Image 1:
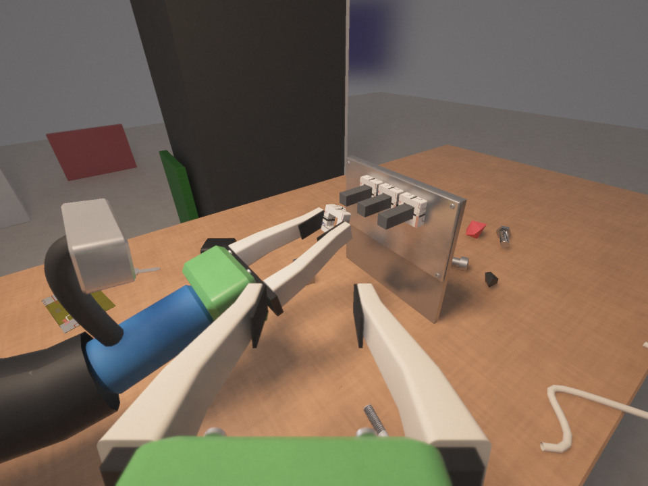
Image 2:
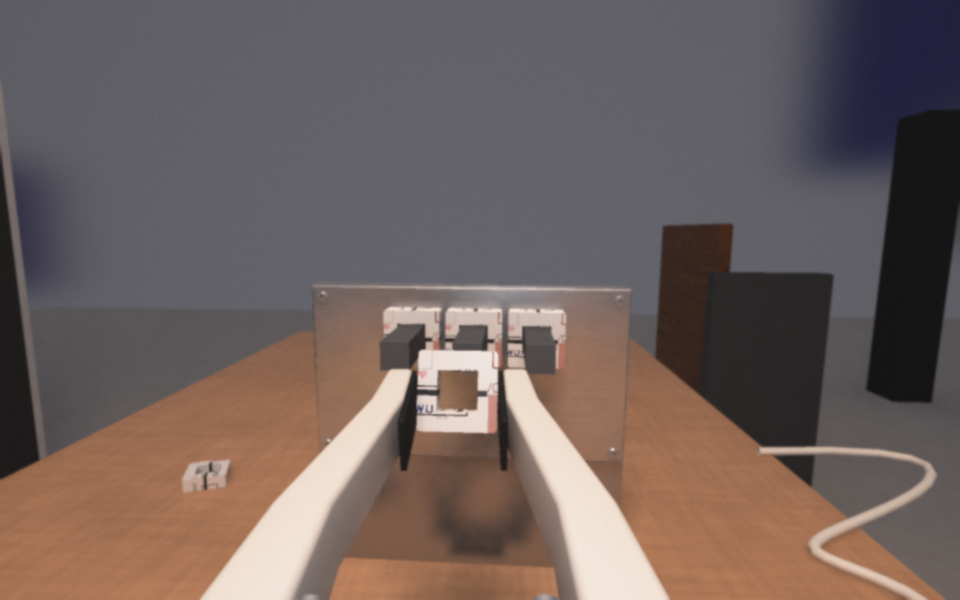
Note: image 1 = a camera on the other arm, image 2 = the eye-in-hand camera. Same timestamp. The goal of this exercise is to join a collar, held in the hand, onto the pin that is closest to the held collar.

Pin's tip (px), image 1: [361, 209]
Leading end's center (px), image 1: [339, 221]
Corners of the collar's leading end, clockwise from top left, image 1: [333, 203], [351, 213], [345, 240], [328, 228]
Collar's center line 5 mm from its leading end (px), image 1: [335, 222]
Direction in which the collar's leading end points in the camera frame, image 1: [0.78, -0.09, 0.61]
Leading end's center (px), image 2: [459, 389]
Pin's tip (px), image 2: [466, 357]
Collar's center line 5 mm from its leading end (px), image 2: [458, 390]
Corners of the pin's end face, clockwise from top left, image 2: [452, 343], [481, 343], [481, 372], [452, 371]
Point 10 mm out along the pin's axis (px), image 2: [464, 364]
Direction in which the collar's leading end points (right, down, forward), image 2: [0.04, 0.13, 0.99]
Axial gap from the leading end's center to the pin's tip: 27 mm
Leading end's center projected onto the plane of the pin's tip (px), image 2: [466, 368]
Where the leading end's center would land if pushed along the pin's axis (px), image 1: [360, 213]

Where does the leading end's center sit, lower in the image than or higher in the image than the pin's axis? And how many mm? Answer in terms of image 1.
Lower, 4 mm

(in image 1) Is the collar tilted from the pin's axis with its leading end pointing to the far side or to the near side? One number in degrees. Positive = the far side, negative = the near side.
10

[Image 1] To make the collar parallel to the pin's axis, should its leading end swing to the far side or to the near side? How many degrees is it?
Near side, 10 degrees

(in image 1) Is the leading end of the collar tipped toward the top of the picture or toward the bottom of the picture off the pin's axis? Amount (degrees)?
Down, 12 degrees

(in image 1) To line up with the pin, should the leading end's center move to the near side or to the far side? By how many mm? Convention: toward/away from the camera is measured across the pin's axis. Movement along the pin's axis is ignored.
Near side, 3 mm

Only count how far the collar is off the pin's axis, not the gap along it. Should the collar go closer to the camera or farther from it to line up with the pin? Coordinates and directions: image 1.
Closer

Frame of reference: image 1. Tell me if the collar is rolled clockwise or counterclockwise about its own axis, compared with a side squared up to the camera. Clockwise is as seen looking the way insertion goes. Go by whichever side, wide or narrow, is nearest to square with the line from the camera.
Clockwise

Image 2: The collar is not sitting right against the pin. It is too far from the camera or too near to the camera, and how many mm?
Too far from the camera, by 4 mm.

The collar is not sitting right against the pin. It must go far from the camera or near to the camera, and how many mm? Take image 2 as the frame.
Near to the camera, by 4 mm.

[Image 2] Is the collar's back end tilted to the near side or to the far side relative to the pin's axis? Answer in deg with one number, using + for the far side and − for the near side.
-15
